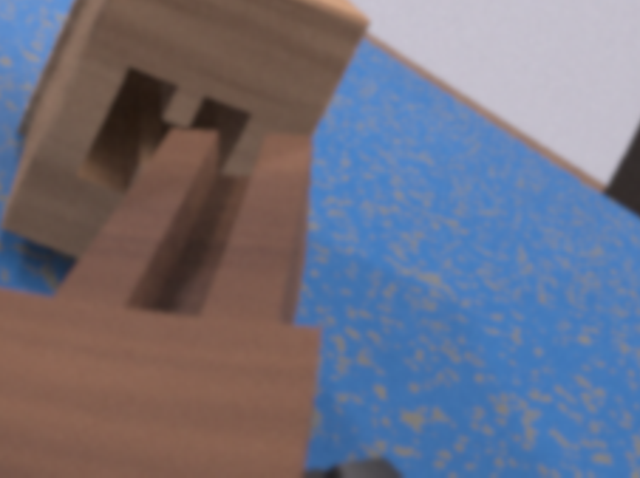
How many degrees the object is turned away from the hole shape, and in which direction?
25° counterclockwise
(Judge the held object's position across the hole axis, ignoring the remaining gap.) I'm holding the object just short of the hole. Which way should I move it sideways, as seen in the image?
Left.
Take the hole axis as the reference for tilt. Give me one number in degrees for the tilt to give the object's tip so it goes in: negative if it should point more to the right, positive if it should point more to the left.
+15°
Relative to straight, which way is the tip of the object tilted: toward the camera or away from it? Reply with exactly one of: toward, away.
away
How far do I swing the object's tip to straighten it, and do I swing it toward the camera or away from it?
6°, toward the camera
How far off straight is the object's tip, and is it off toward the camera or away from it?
6°, away from the camera
